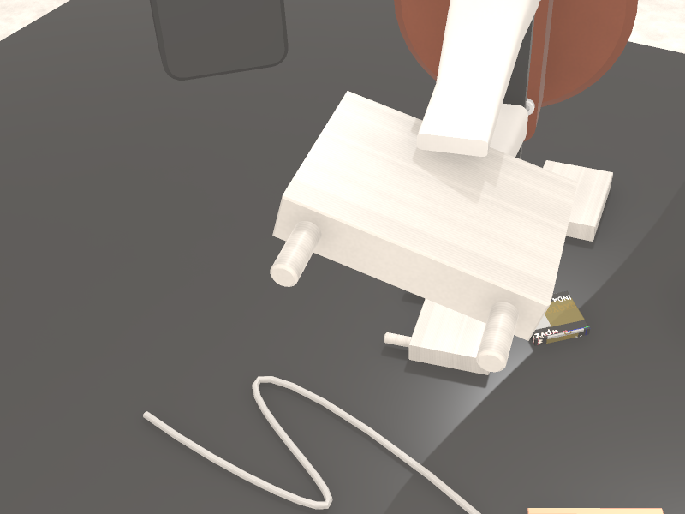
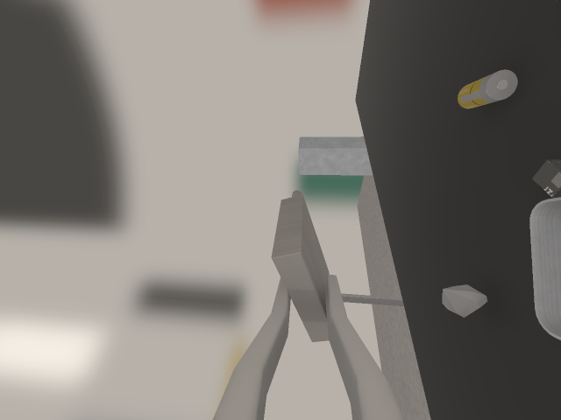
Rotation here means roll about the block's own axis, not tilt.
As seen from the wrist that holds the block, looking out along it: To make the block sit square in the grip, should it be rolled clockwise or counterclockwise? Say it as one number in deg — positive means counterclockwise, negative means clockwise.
-17
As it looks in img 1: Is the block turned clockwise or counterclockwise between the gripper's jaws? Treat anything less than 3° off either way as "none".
clockwise
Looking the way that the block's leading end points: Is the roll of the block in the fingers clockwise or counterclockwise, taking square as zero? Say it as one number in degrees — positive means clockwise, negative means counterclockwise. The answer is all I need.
-17
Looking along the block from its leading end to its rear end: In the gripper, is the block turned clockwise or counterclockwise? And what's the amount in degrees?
clockwise, 17°
